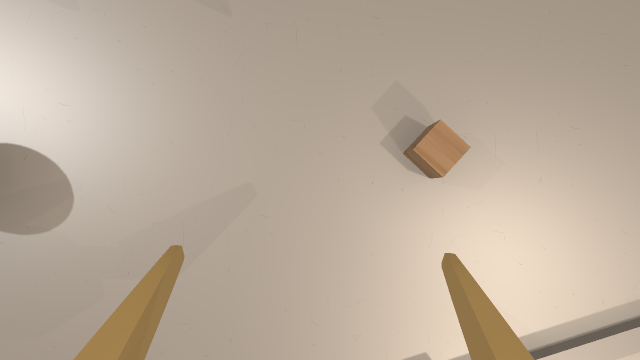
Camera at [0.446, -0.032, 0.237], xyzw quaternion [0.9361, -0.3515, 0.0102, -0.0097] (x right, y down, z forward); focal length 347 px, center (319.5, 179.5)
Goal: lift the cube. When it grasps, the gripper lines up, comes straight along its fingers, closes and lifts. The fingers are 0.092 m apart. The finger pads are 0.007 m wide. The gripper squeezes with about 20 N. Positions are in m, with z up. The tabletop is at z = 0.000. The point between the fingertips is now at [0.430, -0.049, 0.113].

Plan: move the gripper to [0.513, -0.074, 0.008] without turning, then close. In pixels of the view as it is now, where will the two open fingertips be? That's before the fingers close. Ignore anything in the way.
[364, 166] and [502, 170]

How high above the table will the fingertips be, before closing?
0.008 m

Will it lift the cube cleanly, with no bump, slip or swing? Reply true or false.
false

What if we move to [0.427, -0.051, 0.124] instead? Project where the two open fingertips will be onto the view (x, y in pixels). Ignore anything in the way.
[166, 264] and [452, 273]

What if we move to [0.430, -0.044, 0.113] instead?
[172, 239] and [432, 246]

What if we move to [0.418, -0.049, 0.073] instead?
[197, 251] and [392, 256]
